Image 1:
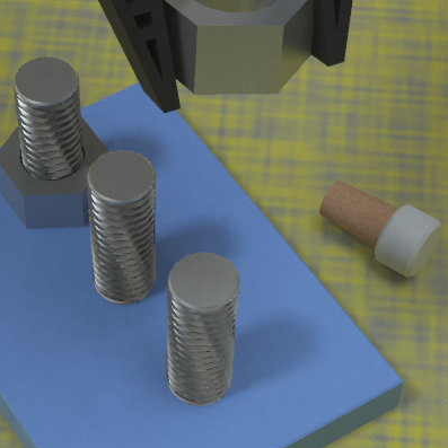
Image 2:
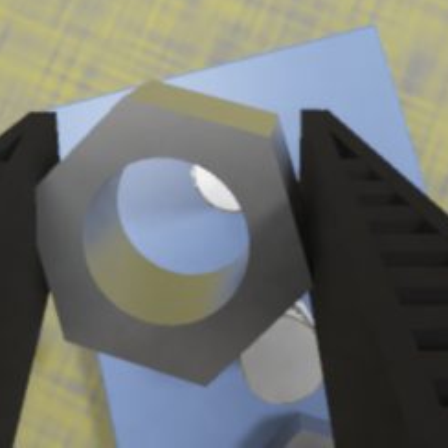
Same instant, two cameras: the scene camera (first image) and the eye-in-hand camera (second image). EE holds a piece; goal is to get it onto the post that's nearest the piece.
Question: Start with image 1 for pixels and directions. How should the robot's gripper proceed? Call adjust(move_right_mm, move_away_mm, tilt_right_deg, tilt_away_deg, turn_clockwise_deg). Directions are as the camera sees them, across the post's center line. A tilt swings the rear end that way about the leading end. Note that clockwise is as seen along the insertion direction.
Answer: adjust(-2.7, -5.5, 0, -15, 0)
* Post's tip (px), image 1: (203, 279)
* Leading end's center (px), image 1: (229, 57)
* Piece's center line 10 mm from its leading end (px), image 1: (233, 7)
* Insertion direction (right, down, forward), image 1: [0.03, 0.50, 0.86]
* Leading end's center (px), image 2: (188, 203)
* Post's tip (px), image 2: (233, 170)
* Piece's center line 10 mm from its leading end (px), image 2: (171, 230)
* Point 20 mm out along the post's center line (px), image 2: (232, 169)
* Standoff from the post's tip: 61.5 mm
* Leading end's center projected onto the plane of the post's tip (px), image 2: (209, 192)
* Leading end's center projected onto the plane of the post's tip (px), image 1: (217, 259)
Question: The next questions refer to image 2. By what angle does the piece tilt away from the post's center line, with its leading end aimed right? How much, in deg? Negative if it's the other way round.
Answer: 6
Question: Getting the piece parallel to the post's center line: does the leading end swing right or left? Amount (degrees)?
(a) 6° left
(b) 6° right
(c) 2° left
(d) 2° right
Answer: a
